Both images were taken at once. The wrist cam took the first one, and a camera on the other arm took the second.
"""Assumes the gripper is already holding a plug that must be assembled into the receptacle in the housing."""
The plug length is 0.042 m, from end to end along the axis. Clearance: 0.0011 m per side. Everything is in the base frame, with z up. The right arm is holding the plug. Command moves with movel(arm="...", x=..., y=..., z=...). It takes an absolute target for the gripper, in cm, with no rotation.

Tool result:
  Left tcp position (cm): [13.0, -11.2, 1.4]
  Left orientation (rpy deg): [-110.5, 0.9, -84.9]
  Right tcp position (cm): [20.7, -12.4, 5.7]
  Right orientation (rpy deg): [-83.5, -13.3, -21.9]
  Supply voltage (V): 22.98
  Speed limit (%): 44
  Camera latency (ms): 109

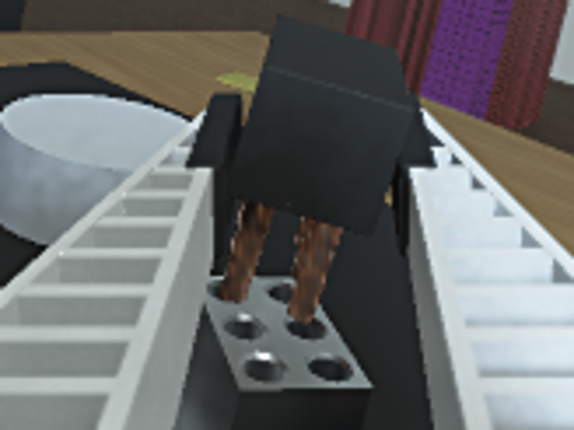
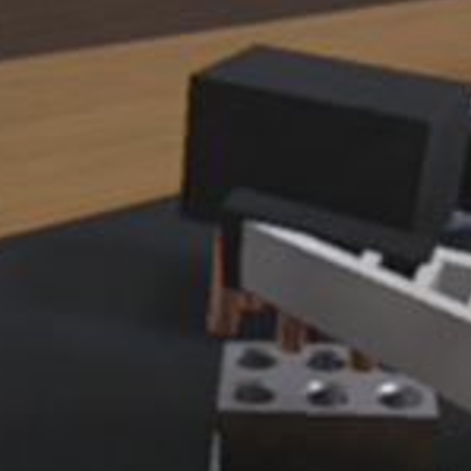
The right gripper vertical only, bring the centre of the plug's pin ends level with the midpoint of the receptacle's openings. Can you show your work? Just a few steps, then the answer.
Now at [20.7, -12.4, 5.7]
Move by [0.0, 0.0, -0.9]
x: 20.7 + 0.0 = 20.7
y: -12.4 + 0.0 = -12.4
z: 5.7 - 0.9 = 4.8
Final answer: movel(arm="right", x=20.7, y=-12.4, z=4.8)
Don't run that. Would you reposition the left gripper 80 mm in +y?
movel(arm="left", x=13.0, y=-3.2, z=1.4)
